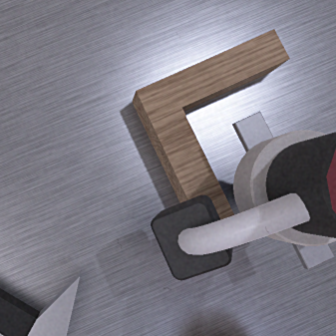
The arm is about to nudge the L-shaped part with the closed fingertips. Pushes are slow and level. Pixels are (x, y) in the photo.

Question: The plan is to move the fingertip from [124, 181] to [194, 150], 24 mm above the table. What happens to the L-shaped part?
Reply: It slides, and turns counterclockwise by about 10° (seen from above).
